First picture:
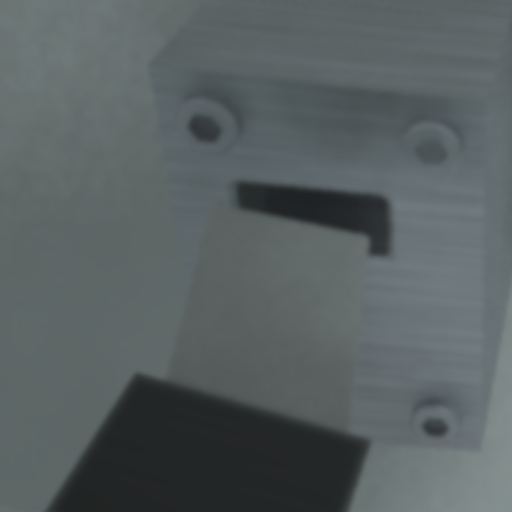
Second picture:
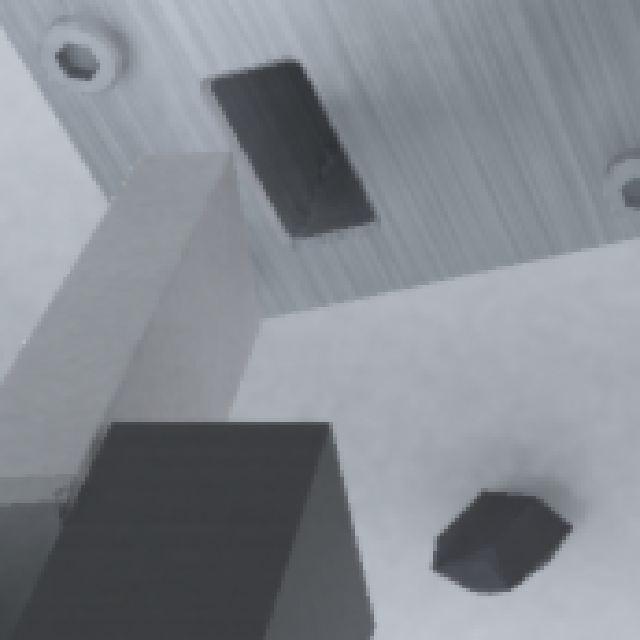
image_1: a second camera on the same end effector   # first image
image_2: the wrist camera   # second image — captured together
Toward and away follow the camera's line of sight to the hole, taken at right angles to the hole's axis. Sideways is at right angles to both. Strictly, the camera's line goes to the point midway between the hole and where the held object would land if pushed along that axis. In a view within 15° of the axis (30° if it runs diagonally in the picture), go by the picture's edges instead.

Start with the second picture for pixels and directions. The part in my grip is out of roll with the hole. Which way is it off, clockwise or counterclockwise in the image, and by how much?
Clockwise, by 15°.
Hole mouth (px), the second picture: (292, 157)
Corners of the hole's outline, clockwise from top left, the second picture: (203, 85), (296, 62), (376, 226), (289, 245)
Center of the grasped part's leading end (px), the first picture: (288, 239)
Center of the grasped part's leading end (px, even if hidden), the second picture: (204, 238)

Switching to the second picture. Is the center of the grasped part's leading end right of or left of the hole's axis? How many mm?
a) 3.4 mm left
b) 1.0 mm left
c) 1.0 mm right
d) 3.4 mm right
a

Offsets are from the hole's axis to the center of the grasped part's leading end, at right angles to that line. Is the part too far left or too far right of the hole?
left

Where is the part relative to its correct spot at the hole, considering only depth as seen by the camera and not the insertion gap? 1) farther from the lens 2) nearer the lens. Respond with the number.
1

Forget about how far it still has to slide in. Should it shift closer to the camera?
Yes
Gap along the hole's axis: 10.5 mm
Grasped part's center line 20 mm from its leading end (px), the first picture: (261, 385)

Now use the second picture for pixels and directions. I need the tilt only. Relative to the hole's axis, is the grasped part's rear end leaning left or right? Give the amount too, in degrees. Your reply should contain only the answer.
Right, 1°
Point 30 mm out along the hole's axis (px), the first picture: (231, 395)
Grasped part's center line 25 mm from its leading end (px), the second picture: (125, 408)

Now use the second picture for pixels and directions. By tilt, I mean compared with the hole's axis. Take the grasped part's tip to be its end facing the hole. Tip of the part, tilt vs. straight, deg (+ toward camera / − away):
-11°

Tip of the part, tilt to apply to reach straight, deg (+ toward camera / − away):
11°
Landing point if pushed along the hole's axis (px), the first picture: (313, 188)
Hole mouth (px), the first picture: (313, 223)
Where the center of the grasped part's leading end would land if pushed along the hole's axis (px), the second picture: (240, 166)
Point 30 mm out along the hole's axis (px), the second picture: (184, 394)
